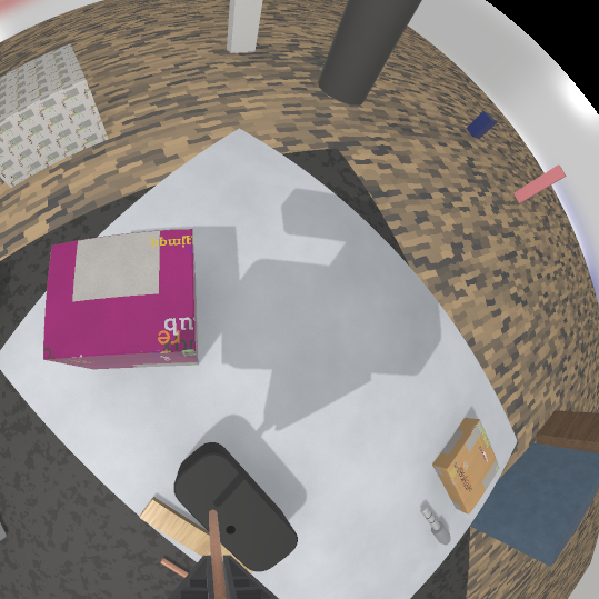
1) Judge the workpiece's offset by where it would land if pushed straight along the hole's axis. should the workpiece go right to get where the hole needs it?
yes
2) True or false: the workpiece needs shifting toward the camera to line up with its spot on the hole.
False
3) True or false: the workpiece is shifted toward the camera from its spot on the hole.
True
